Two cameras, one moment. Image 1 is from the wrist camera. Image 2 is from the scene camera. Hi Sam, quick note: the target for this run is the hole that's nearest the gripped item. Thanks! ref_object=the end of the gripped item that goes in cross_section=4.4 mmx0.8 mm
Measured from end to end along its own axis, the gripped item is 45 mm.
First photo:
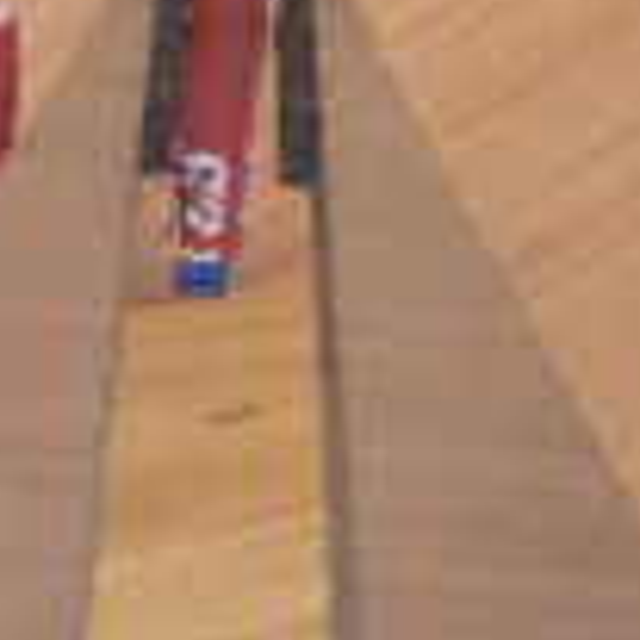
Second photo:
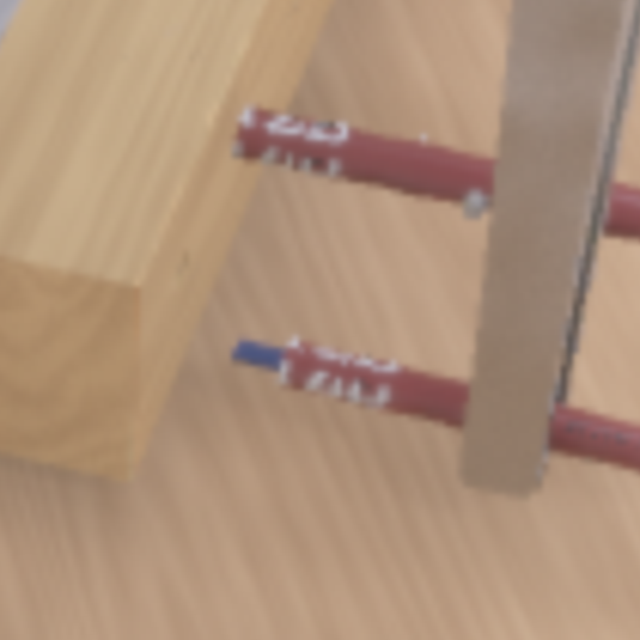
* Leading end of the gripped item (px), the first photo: [199, 292]
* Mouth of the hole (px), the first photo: [232, 415]
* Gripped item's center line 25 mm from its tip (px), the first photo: [225, 36]
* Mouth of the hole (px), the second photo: [180, 273]
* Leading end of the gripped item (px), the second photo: [235, 349]
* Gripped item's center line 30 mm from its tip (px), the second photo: [547, 425]
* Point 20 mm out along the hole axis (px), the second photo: [389, 319]
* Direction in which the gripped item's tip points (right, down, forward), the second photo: [-0.94, -0.24, 0.22]
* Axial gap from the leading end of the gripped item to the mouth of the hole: 5.7 mm
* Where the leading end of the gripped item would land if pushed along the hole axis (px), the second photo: [177, 336]
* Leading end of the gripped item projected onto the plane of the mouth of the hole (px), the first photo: [195, 343]
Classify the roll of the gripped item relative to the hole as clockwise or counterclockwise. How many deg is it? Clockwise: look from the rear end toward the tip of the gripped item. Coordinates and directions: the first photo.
Unclear from this view: somewhere between 44.0° clockwise and 12.0° clockwise. A closer look or another angle would help.
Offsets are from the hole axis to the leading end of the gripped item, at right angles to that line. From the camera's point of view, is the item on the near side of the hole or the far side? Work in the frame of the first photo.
The far side.
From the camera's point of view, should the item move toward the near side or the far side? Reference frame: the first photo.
Toward the near side.
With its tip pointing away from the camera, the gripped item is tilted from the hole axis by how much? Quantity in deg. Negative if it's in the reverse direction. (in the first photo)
-1.0
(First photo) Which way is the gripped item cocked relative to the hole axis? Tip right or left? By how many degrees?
Left, 0.7°
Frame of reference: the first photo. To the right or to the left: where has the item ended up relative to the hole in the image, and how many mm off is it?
To the left, 3.6 mm
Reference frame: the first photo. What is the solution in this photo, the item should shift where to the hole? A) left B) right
B
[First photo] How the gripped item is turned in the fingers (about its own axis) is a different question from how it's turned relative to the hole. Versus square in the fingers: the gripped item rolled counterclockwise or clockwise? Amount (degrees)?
Can't tell exactly from this view: somewhere between 21.0° clockwise and 11.0° counterclockwise. I'd look again from closer, or from another side.
